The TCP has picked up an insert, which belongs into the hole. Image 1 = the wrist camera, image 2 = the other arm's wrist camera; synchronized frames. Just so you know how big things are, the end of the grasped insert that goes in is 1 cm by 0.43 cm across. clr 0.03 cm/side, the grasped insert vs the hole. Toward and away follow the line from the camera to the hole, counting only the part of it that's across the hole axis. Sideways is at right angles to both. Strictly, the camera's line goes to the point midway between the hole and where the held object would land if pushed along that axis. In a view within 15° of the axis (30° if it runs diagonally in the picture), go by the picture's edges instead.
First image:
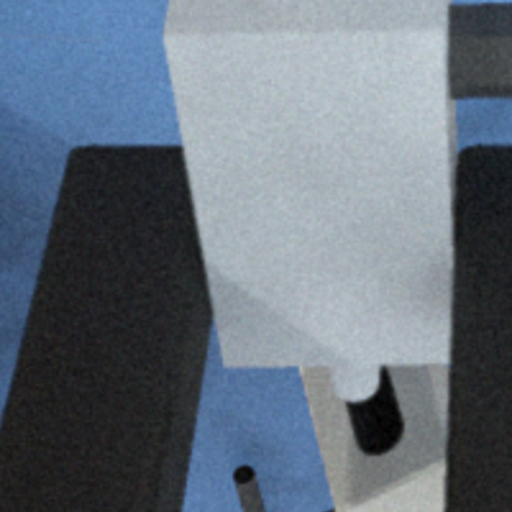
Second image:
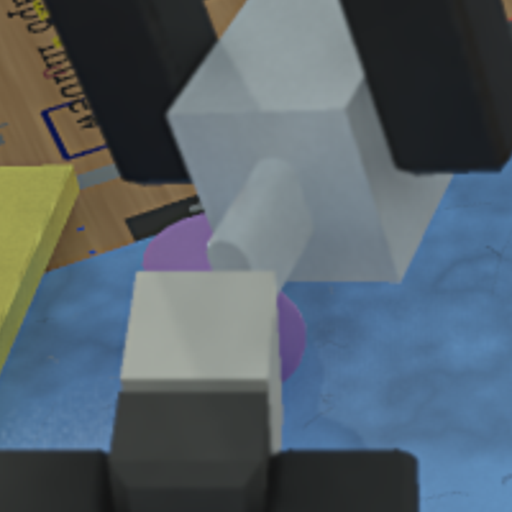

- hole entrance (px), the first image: (372, 406)
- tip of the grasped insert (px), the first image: (356, 356)
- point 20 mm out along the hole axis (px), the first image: (285, 290)
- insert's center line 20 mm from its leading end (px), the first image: (340, 207)
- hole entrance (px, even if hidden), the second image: (212, 342)
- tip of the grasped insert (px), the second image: (236, 281)
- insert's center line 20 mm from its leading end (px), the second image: (311, 154)
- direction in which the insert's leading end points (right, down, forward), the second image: [-0.32, 0.64, -0.69]
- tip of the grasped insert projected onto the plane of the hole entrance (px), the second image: (230, 340)
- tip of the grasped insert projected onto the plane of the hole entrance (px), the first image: (389, 401)
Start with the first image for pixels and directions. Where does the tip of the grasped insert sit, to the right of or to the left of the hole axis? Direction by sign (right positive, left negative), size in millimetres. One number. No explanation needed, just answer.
1.5
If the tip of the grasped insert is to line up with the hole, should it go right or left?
left
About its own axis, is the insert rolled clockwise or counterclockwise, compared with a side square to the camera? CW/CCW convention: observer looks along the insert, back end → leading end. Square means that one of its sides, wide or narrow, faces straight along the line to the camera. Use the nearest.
clockwise
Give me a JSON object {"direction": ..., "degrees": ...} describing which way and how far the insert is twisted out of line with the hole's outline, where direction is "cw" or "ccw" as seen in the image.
{"direction": "cw", "degrees": 15}
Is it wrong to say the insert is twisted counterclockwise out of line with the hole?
Yes
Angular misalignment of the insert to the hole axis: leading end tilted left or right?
left
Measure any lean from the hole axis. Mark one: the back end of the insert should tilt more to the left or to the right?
left
